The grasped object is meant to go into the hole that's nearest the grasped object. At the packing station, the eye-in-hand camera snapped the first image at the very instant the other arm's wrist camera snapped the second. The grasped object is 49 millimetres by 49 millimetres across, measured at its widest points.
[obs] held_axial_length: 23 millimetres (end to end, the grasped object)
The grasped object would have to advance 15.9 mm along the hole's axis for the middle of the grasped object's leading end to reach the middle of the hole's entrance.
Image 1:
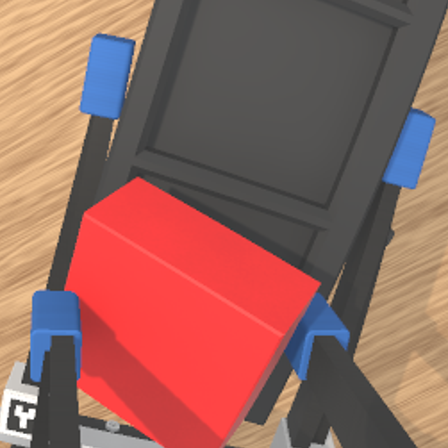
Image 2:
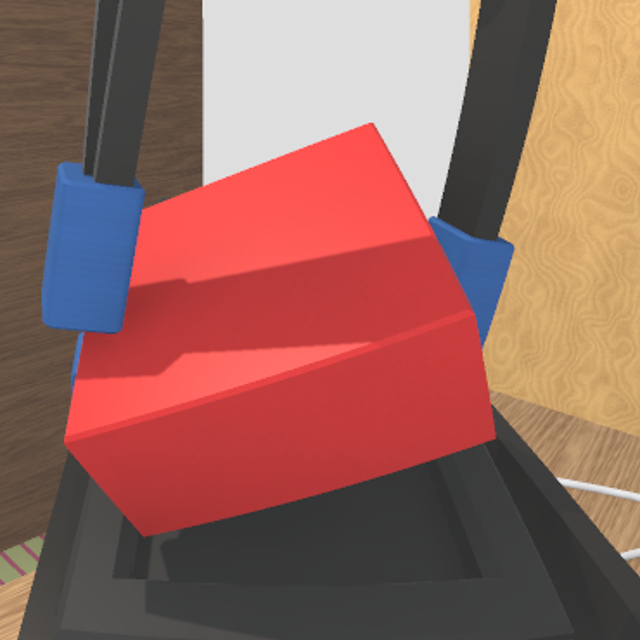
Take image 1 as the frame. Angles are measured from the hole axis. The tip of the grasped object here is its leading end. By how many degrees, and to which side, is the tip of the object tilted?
28° to the right
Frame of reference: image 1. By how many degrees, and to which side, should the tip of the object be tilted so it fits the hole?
28° to the left
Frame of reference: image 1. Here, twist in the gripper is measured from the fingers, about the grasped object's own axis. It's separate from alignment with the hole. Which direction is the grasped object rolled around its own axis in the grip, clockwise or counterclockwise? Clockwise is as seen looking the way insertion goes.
Clockwise
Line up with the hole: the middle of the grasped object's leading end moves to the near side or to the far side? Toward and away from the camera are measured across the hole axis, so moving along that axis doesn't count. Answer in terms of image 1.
Far side
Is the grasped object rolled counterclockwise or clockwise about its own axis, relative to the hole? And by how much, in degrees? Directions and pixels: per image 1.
Clockwise, 1°
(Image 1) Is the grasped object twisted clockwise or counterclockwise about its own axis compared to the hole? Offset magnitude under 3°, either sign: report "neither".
neither
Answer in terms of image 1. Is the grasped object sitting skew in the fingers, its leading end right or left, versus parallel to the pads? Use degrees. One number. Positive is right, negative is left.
37
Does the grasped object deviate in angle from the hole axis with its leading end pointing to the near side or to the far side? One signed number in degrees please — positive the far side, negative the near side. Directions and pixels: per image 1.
-3
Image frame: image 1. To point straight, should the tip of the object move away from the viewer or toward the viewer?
away
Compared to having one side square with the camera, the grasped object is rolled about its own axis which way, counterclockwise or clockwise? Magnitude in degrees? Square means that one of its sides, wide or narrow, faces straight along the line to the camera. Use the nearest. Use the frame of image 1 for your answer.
Counterclockwise, 16°
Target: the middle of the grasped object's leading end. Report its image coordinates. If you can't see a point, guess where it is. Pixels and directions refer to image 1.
(195, 304)
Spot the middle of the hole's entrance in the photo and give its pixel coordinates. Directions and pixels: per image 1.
(198, 288)
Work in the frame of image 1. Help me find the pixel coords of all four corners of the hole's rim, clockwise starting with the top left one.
(137, 174), (320, 234), (249, 386), (83, 336)
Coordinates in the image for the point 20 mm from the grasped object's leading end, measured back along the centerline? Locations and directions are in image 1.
(154, 346)
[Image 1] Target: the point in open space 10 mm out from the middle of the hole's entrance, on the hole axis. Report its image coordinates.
(198, 306)
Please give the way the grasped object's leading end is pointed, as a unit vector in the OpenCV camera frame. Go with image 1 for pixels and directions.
[0.60, -0.41, 0.68]
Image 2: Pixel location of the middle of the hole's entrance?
(299, 462)
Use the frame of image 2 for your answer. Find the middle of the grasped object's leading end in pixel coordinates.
(296, 369)
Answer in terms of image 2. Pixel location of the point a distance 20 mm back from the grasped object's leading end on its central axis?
(251, 272)
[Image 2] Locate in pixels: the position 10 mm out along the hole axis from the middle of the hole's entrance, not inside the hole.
(307, 412)
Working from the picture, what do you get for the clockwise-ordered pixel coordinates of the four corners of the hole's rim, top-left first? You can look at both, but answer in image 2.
(156, 377), (409, 384), (487, 568), (128, 568)
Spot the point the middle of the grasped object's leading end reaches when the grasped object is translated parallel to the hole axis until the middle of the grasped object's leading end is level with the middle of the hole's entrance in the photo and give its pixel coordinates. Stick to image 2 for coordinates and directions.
(285, 451)
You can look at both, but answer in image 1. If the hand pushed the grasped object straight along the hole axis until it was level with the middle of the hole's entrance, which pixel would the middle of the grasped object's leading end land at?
(195, 276)
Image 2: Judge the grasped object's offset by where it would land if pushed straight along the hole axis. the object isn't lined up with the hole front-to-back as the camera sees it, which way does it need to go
forward, toward the camera
